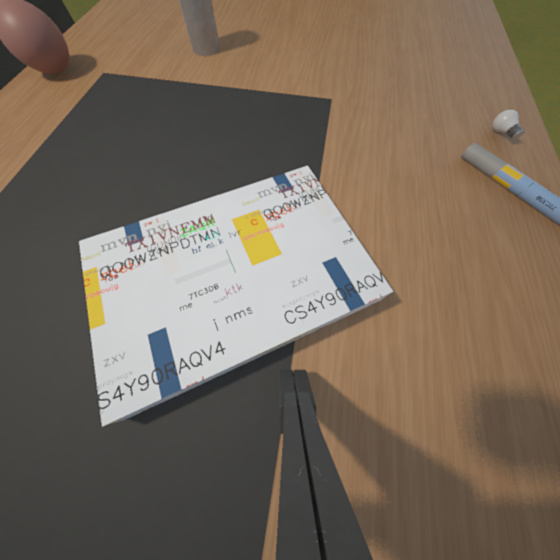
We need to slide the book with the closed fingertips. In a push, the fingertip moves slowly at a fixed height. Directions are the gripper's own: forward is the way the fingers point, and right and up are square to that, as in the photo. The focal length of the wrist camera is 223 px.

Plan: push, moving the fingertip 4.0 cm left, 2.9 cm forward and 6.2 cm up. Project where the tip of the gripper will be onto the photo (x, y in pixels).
[242, 289]

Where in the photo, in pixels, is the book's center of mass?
[232, 271]

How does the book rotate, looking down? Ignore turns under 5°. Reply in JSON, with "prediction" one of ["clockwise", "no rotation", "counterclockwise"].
{"prediction": "no rotation"}
